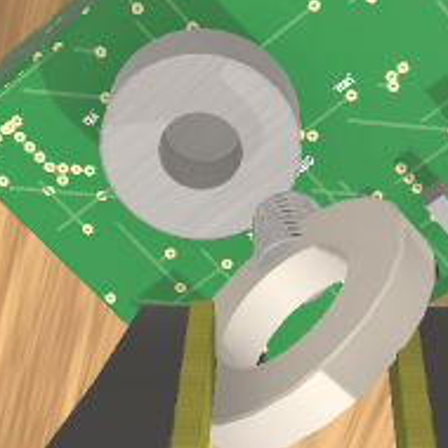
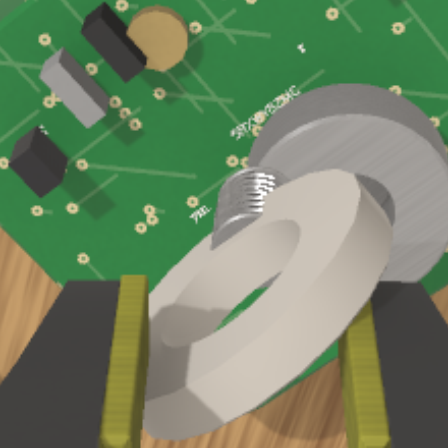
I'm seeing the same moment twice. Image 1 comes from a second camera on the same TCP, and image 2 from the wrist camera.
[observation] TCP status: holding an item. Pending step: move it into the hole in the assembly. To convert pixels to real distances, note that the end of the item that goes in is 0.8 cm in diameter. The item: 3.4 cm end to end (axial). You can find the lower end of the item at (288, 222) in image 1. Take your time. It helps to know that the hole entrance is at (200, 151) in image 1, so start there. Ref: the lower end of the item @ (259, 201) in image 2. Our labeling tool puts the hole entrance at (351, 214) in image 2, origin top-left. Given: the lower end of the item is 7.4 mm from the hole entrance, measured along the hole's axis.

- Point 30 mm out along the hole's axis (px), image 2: (366, 373)
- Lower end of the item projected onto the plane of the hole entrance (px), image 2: (259, 169)
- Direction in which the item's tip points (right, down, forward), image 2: [0.06, -0.48, 0.88]
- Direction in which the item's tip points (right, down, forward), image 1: [-0.06, -0.51, 0.86]
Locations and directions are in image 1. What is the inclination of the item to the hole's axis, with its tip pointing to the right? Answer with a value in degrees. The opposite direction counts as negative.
-2
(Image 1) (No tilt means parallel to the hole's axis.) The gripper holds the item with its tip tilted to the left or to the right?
The tip is tilted to the left.
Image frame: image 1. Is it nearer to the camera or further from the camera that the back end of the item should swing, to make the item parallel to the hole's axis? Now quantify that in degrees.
1 degree nearer
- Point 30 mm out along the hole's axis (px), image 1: (185, 288)
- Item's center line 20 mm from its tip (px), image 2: (247, 303)
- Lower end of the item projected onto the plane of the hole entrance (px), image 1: (287, 192)
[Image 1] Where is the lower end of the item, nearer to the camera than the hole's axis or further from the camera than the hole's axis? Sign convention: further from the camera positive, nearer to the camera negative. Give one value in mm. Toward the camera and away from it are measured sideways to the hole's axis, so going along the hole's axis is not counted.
4.4
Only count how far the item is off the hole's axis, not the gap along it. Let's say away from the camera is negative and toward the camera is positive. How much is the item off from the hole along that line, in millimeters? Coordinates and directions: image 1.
-4.4 mm
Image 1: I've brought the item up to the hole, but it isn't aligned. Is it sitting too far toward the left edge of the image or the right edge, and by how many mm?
The right edge, 9.6 mm
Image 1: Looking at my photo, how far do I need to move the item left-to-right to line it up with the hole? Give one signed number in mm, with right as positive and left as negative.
-9.6 mm
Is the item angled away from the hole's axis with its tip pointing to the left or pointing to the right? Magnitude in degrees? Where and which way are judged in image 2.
2 degrees right
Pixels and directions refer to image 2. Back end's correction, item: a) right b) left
a
